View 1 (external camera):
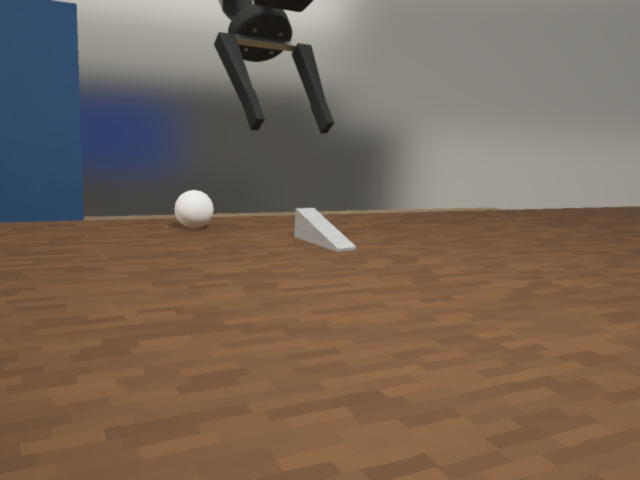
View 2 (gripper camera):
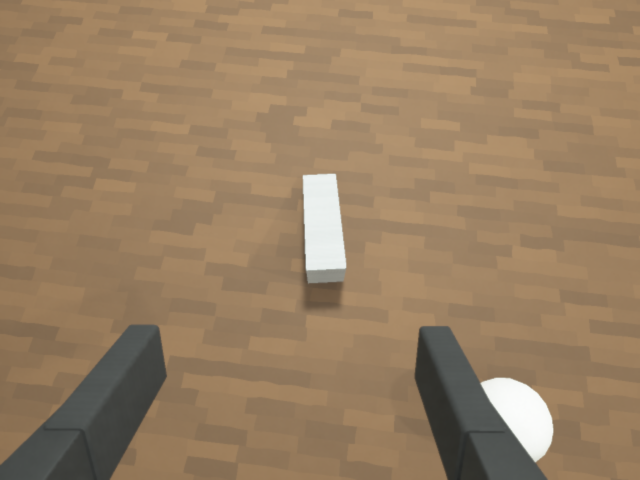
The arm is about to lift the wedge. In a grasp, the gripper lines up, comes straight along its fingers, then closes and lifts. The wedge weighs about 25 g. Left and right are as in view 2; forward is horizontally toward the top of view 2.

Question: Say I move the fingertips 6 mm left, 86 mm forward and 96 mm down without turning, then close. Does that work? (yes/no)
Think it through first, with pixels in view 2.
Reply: Open fingertips: (231, 220) and (359, 220)
Their height above the table: 16 mm
Way in: clear.
The fingers overlap it by 18 mm from their tips.
Width at the pads: 21 mm
Once gripped, the pads press on it head-on.
Weight: about 25 g
Center of mass: (323, 235)
The pads can hold that.
Answer: yes
